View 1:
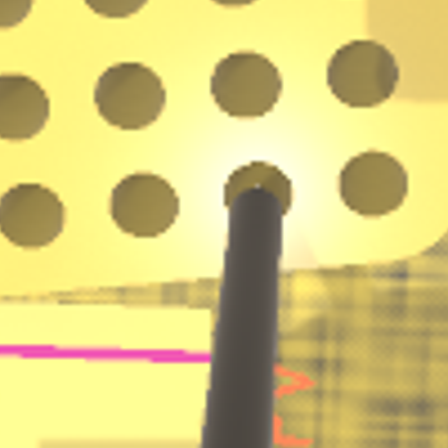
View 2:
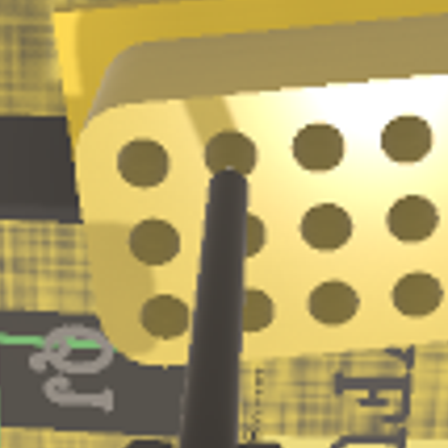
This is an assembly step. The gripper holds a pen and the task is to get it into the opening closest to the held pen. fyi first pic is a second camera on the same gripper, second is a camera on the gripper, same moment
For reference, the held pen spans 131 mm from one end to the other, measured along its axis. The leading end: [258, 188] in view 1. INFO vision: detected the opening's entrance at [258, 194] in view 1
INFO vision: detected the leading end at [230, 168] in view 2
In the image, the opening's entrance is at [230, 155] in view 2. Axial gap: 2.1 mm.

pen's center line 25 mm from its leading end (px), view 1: [252, 255]
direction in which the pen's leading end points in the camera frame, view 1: [0.00, -0.25, 0.97]
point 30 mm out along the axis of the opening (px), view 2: [225, 217]
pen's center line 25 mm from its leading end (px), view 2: [225, 220]
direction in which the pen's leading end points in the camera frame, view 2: [0.00, -0.25, 0.97]
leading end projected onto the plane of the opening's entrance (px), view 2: [230, 164]
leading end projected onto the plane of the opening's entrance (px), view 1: [259, 182]

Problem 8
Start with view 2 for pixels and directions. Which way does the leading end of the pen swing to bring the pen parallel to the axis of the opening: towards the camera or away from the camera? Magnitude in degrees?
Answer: 0 degrees

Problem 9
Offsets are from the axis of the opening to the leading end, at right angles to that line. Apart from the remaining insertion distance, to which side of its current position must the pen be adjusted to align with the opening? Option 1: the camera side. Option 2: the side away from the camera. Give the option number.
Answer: 1

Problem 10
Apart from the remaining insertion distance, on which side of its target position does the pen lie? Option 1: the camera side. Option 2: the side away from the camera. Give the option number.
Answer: 2
